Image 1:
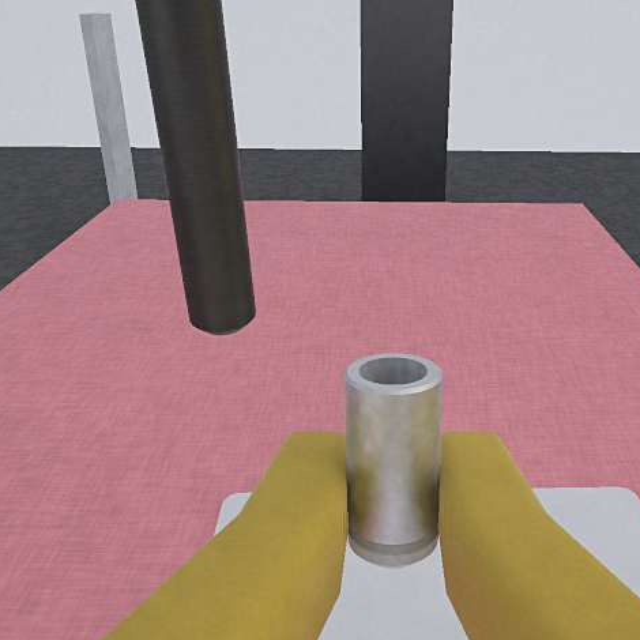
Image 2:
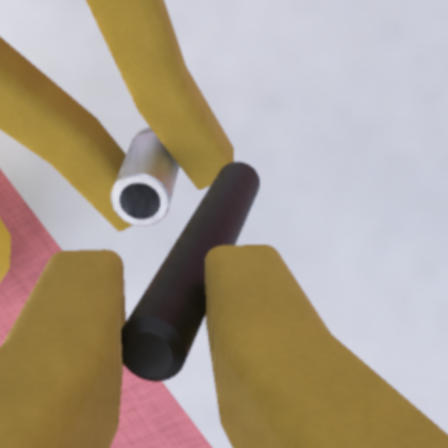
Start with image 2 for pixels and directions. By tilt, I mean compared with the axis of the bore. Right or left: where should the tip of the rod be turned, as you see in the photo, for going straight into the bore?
left

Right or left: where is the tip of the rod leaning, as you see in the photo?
right

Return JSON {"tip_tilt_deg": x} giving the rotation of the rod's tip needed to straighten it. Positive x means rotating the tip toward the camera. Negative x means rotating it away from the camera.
{"tip_tilt_deg": 8.1}

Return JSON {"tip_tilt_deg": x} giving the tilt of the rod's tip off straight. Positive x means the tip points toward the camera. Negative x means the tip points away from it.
{"tip_tilt_deg": -8.1}

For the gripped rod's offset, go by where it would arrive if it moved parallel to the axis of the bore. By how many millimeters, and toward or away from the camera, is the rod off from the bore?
11 mm toward the camera.

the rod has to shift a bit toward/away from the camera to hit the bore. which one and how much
away, 11 mm

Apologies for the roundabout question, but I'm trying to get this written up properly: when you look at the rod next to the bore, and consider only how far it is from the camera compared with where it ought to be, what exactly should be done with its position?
Move it farther from the camera

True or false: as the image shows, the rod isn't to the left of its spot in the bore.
True
